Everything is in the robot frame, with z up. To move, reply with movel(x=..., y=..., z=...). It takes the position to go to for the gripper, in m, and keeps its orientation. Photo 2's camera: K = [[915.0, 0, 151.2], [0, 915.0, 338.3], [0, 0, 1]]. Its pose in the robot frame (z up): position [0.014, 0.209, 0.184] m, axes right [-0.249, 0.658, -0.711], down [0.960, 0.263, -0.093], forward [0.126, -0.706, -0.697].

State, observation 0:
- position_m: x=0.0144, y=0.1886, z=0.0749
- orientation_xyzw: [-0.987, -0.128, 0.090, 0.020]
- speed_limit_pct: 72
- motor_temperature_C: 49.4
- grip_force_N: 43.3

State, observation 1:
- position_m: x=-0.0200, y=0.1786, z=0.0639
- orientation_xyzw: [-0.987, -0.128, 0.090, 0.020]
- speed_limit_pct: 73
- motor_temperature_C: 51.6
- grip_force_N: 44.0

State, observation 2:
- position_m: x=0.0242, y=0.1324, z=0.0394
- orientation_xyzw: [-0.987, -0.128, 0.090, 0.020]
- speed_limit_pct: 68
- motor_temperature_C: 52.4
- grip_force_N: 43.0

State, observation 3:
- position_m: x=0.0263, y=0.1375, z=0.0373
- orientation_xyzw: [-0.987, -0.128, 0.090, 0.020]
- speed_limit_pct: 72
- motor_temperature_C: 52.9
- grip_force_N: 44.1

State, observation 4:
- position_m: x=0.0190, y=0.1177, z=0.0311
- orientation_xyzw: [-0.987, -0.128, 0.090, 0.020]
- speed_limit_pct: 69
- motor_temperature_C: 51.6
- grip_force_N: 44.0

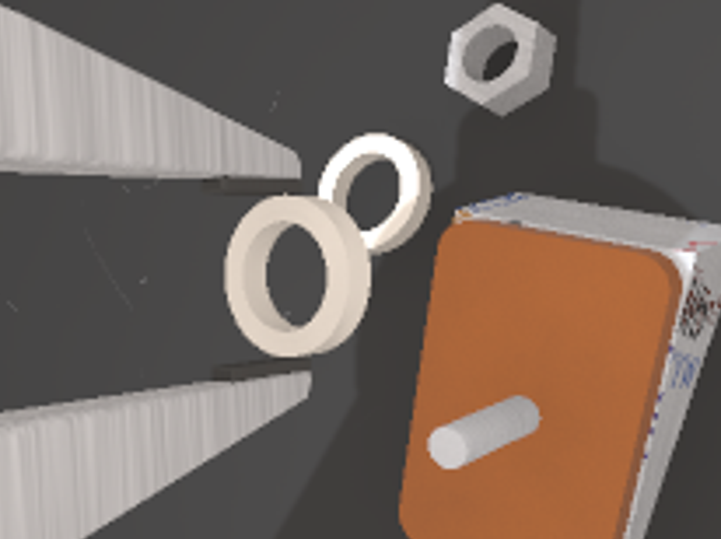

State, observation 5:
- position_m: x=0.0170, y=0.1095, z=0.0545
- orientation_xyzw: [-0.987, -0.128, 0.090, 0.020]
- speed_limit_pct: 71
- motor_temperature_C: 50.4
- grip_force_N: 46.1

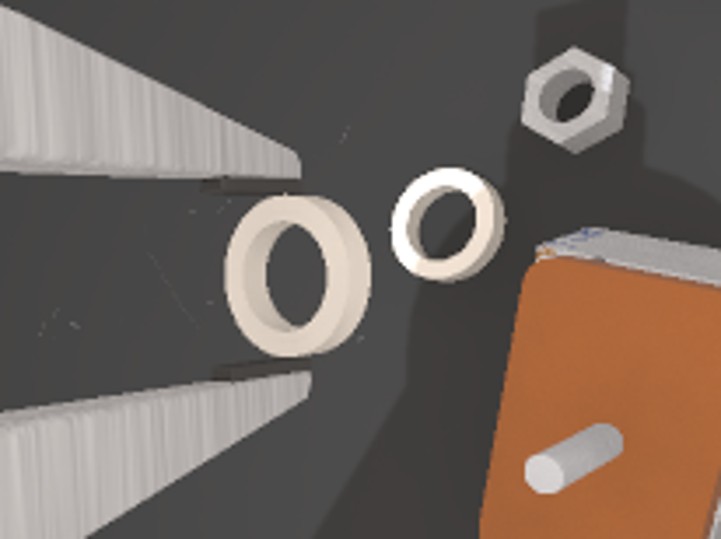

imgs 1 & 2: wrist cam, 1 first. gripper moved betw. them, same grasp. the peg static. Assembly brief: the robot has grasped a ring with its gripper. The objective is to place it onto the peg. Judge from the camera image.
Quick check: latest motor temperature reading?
50.4 C
